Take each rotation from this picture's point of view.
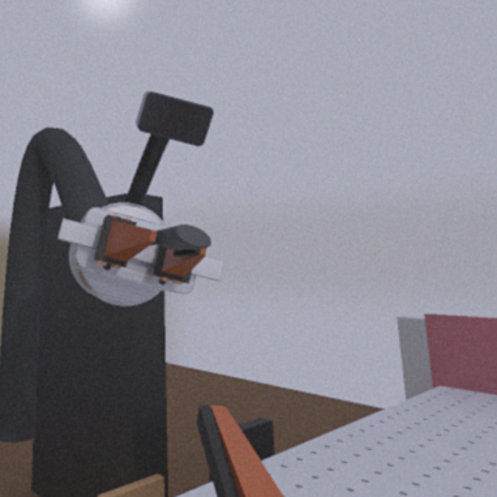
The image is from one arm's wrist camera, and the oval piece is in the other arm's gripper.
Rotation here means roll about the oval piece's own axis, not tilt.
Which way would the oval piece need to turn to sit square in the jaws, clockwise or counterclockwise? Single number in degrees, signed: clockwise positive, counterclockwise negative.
-7.7

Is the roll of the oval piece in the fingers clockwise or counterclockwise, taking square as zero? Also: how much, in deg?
clockwise, 7.7°
